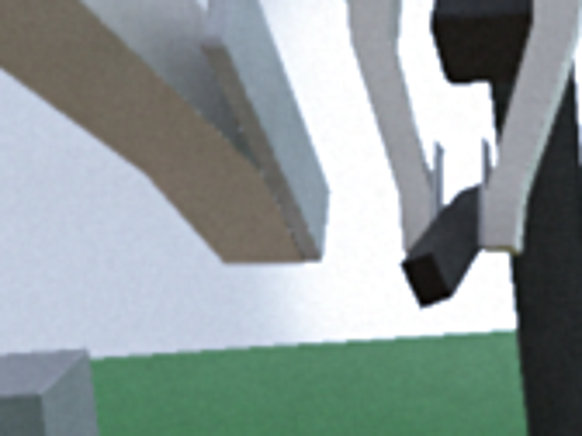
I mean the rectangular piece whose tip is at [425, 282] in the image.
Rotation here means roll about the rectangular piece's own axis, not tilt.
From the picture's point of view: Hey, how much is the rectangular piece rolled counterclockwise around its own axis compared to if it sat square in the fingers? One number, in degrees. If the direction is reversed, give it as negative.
17.2
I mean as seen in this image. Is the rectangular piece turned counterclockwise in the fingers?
Yes
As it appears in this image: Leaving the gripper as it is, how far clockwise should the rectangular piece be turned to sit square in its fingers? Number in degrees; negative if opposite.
17.2
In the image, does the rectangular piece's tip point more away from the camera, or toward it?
Toward
